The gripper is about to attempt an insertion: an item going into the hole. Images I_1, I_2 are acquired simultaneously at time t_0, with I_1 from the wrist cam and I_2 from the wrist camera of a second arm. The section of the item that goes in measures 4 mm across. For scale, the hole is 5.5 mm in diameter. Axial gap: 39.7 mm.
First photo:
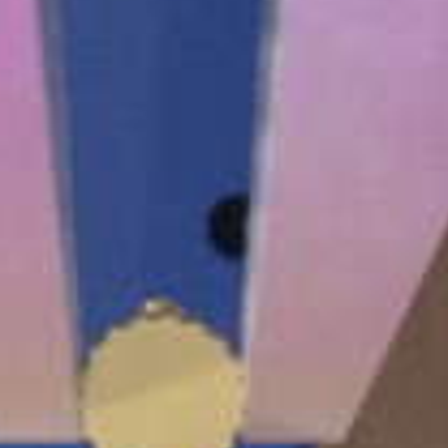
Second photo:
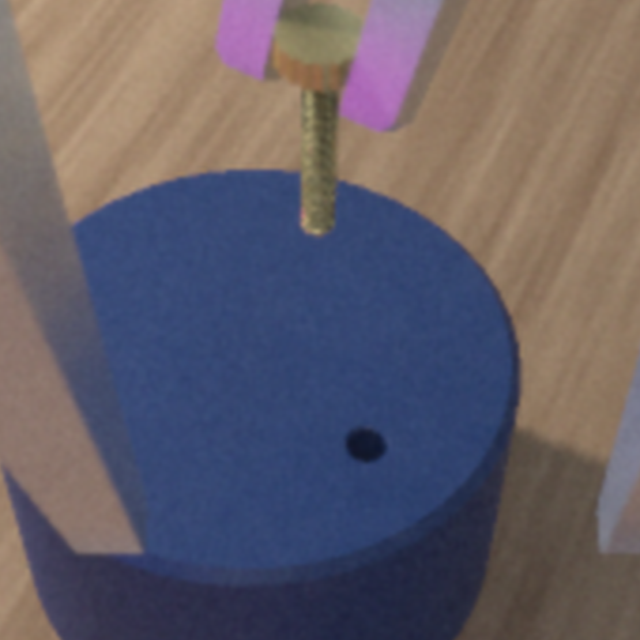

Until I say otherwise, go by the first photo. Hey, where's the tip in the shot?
[161, 327]
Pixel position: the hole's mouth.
[241, 227]
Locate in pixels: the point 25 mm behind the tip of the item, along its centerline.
[161, 395]
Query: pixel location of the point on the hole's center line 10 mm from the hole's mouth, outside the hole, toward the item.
[246, 241]
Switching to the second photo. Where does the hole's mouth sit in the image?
[366, 443]
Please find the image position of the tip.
[318, 223]
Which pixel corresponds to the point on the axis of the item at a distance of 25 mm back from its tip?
[320, 43]
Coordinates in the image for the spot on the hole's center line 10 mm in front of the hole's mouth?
[369, 397]
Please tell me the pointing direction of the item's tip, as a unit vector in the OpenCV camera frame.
[-0.04, 0.56, 0.83]
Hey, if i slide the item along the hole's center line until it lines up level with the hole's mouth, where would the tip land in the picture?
[315, 434]
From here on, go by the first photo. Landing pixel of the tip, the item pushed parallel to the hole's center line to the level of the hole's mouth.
[161, 255]
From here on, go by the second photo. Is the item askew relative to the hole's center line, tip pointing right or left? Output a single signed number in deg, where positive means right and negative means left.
0
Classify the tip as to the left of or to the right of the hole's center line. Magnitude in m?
left, 0.007 m
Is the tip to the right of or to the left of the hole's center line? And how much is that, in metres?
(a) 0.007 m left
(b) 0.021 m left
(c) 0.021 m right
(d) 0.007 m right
a
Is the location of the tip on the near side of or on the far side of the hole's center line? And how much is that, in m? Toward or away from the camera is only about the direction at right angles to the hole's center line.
far side, 0.001 m
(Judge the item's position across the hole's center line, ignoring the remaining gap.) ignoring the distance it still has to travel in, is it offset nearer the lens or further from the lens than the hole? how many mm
further from the lens, 1 mm
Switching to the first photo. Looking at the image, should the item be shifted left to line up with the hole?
No
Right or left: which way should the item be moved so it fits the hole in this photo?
right
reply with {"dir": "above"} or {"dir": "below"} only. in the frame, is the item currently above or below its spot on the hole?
{"dir": "below"}
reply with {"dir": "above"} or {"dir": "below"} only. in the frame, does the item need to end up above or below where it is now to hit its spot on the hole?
{"dir": "above"}
